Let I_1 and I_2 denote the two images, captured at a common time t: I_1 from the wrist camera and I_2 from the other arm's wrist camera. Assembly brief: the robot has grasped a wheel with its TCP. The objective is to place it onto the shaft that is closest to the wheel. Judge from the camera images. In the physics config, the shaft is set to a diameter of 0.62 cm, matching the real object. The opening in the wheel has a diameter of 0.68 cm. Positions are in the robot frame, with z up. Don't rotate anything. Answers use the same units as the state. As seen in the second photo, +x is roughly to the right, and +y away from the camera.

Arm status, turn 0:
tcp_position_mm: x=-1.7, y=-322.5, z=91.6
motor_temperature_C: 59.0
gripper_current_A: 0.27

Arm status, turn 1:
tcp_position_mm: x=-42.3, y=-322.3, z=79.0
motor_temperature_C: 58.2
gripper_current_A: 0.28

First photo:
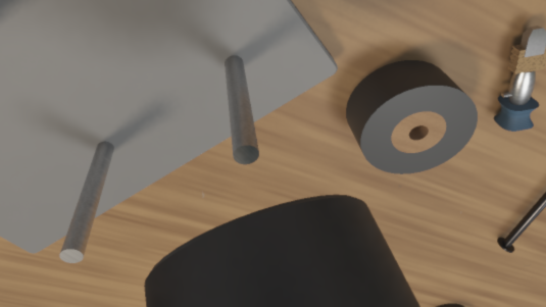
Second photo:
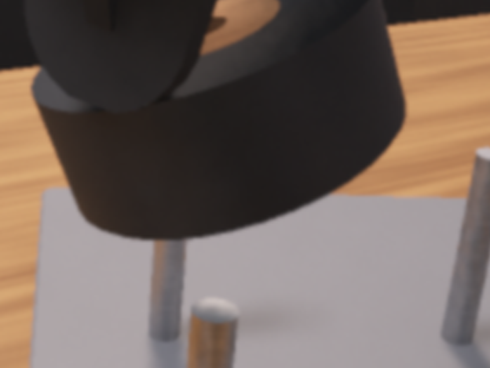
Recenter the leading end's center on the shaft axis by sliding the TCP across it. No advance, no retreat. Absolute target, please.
x=-43.2, y=-321.6, z=79.0

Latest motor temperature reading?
58.2 C
